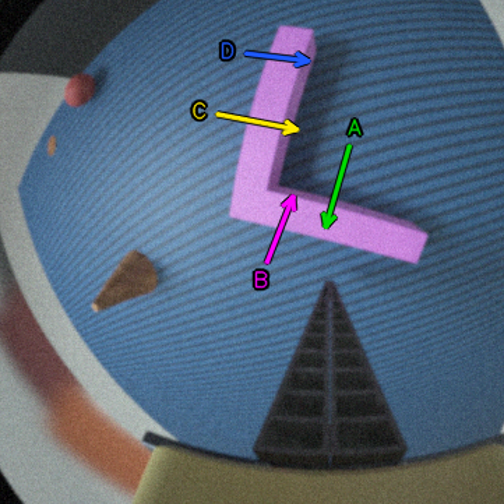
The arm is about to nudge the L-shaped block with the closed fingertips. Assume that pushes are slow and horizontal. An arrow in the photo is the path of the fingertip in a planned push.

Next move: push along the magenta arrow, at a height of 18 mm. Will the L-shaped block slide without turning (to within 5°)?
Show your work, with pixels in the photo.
The push goes from (267, 262) to (292, 197).
In the photo, it goes mostly up.
The center of mass is at (305, 165).
The push's line passes through the center of mass.
Pushing up, through the center of mass, slides it with almost no turn.
Answer: Yes.
